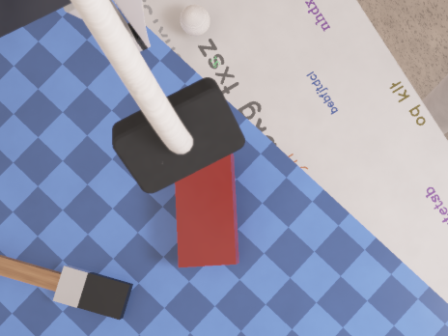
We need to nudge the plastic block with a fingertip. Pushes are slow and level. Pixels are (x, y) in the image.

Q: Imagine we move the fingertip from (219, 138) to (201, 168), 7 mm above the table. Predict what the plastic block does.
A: It slides, and turns counterclockwise by about 10° (seen from above).
